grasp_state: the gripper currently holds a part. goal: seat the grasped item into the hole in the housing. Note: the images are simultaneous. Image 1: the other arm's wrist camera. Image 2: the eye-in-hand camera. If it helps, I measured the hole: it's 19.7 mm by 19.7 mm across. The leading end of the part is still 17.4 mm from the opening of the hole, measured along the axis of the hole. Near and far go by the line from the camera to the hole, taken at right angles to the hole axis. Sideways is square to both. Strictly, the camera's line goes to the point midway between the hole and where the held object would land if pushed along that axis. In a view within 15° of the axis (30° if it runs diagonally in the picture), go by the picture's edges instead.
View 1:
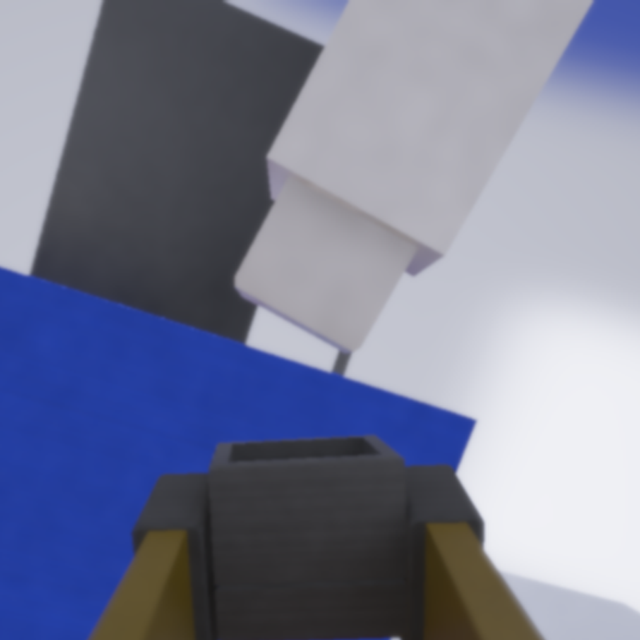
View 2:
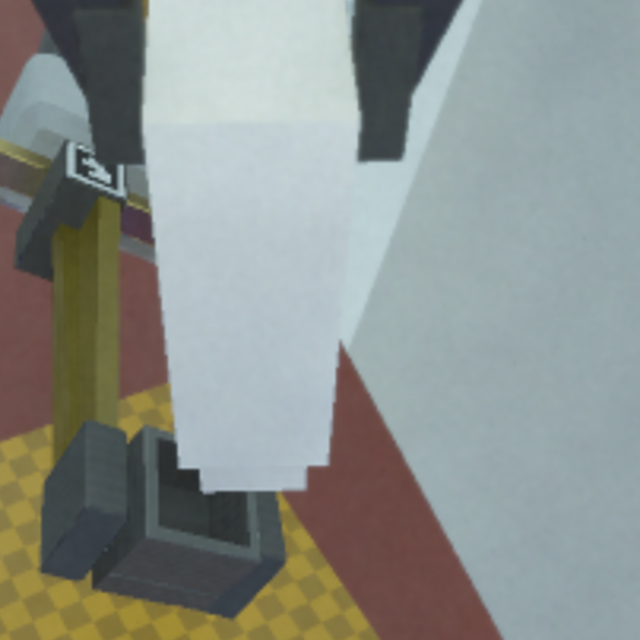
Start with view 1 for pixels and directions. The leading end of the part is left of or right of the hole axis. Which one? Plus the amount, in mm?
left, 0.2 mm
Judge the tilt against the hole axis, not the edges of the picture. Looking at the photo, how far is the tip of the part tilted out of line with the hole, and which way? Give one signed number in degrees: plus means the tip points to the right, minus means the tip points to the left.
-32°
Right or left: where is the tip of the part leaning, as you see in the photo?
left
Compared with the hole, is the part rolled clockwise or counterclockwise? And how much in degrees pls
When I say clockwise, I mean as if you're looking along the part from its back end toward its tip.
clockwise, 3°
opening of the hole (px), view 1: (300, 448)
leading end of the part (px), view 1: (293, 322)
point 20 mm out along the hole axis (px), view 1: (294, 302)
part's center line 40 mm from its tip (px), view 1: (448, 42)
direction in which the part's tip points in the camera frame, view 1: [-0.48, 0.86, 0.18]
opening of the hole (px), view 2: (203, 492)
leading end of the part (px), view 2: (252, 449)
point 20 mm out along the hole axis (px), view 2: (258, 439)
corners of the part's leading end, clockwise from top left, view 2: (204, 411), (297, 409), (302, 489), (204, 492)
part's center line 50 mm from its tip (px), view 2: (250, 260)
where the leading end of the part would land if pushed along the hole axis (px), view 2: (204, 495)
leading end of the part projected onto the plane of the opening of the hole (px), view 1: (298, 448)
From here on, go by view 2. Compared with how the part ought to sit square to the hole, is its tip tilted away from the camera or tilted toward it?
Away from the camera
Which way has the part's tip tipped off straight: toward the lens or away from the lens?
Away from the lens, by 22°.
